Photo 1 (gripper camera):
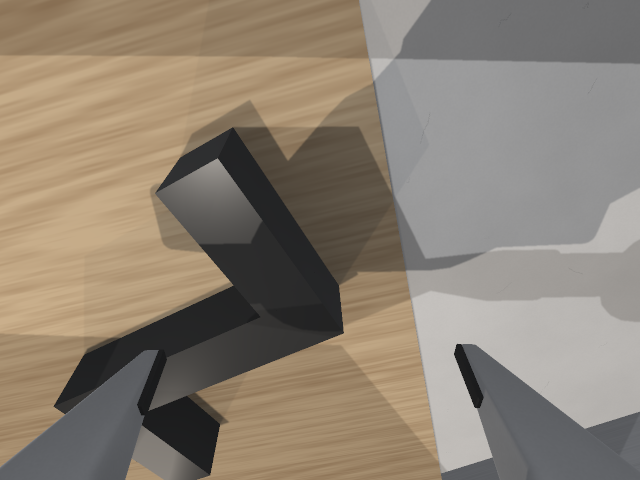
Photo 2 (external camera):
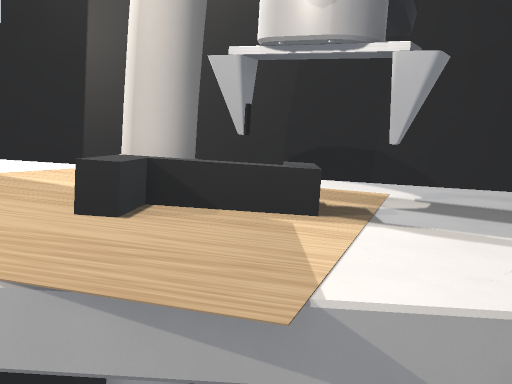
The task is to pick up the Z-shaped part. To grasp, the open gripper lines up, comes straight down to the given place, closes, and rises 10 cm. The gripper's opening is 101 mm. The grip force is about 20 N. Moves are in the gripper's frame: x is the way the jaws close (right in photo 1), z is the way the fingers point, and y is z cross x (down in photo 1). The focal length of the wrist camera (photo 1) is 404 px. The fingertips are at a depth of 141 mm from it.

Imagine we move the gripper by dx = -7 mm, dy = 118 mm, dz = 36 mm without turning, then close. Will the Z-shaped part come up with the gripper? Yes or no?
No

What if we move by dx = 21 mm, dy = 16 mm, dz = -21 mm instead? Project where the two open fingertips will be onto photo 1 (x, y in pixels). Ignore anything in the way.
(222, 435) and (526, 428)

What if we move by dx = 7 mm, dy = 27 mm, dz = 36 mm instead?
(217, 332) and (436, 328)

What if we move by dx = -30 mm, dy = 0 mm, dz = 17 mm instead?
(98, 321) and (363, 316)

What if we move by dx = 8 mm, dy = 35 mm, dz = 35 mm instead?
(221, 346) and (435, 342)

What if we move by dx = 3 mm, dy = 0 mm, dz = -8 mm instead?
(168, 372) and (470, 366)
